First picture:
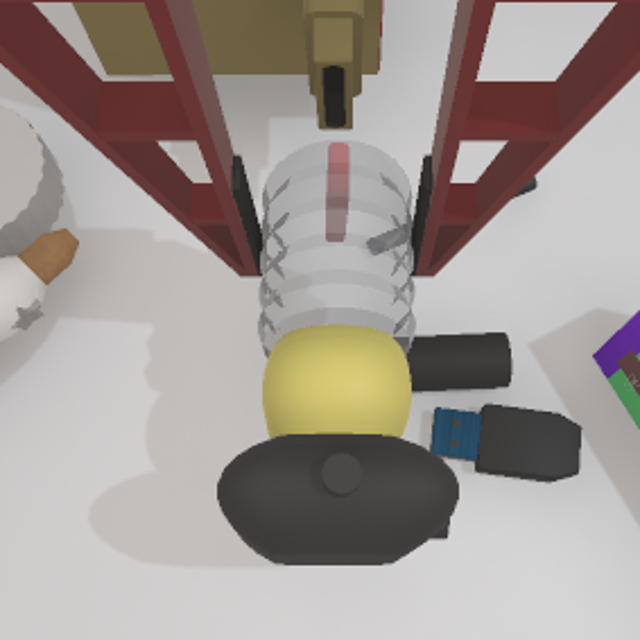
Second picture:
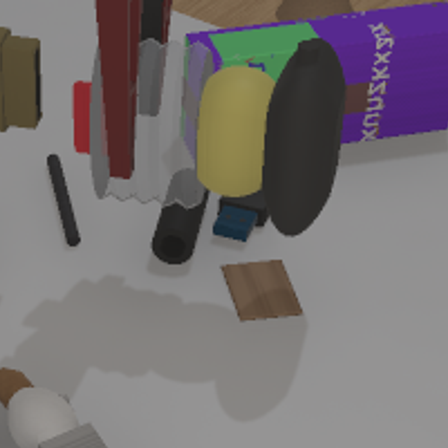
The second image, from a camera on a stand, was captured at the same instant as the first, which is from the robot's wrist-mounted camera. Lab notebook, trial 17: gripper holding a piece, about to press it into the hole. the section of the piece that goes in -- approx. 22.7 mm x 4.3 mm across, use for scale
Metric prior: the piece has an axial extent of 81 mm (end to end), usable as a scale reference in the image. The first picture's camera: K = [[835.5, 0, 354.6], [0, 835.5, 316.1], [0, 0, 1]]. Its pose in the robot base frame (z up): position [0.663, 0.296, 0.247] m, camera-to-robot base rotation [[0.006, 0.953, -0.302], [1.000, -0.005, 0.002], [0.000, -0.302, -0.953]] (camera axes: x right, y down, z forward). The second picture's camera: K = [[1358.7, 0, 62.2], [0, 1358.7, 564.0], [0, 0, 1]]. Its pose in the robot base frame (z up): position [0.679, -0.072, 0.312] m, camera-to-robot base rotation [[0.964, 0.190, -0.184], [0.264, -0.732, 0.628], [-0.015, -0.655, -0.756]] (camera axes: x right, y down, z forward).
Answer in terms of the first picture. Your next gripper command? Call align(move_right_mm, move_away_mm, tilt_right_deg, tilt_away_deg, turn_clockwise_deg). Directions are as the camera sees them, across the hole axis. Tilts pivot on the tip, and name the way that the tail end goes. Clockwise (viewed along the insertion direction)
align(-0.6, -9.4, 0, 2, -3)
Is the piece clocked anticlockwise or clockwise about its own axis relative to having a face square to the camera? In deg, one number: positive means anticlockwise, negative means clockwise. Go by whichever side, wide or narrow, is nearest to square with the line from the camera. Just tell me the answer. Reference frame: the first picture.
-2
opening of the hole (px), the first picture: x=334, y=98
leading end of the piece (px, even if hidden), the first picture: x=337, y=169
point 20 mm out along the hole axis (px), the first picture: x=334, y=185
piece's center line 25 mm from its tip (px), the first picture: x=336, y=277
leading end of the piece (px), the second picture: x=75, y=117
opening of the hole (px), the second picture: x=37, y=85
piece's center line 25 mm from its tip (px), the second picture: x=154, y=124
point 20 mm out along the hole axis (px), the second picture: x=101, y=93
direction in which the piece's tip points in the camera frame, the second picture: [-0.96, -0.16, 0.22]
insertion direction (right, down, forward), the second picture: [-0.96, -0.19, 0.18]
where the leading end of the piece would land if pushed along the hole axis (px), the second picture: x=39, y=112
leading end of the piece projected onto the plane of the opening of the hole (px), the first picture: x=337, y=122
